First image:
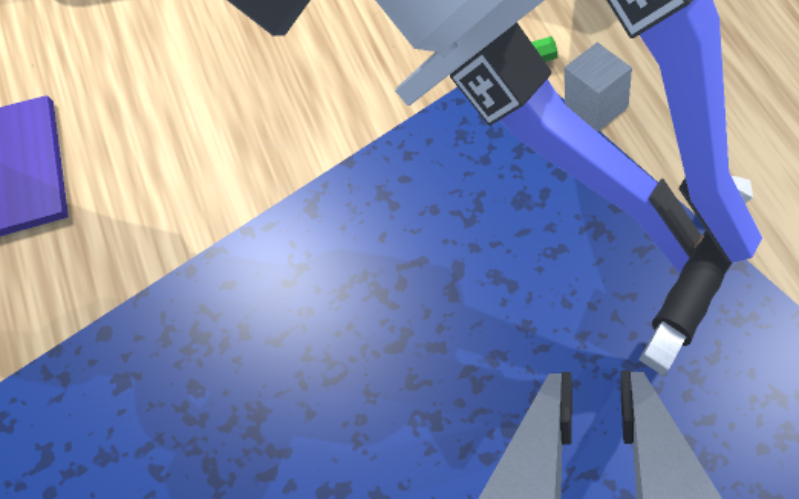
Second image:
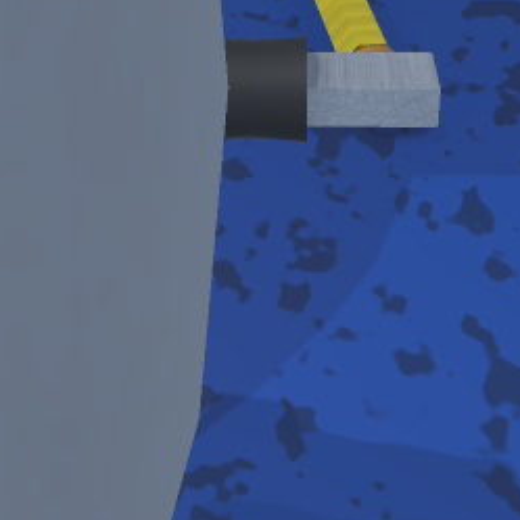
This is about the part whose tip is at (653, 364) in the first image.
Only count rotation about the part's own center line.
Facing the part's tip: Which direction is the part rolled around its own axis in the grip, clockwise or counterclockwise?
counterclockwise
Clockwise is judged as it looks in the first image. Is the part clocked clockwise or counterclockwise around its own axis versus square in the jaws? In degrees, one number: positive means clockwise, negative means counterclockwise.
-28
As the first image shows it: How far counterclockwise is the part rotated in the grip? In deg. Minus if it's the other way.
28
